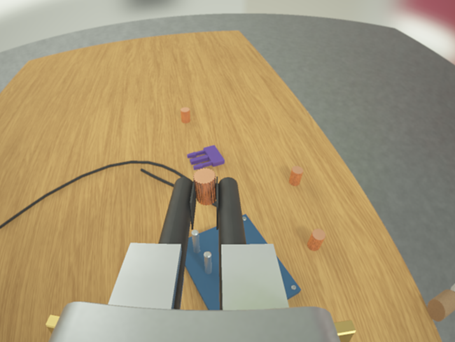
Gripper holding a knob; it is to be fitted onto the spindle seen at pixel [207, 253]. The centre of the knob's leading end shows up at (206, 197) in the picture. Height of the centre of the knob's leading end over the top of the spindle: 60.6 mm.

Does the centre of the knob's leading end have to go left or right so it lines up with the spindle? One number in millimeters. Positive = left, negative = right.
1.2
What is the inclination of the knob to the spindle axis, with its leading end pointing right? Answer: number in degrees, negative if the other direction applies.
3
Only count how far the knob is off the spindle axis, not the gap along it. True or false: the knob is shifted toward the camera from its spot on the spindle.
False
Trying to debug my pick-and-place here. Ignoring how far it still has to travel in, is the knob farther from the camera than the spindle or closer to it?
Farther
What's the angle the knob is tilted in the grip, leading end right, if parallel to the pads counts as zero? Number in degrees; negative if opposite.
3
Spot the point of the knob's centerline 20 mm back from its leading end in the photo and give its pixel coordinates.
(204, 177)
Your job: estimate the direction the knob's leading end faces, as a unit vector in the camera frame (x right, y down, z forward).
[0.05, 0.70, 0.71]
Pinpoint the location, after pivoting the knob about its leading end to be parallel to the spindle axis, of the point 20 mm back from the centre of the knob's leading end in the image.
(206, 177)
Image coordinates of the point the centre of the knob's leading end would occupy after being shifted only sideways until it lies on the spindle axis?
(205, 208)
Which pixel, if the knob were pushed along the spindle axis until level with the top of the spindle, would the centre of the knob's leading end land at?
(208, 243)
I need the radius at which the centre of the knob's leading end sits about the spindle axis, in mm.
9.9 mm
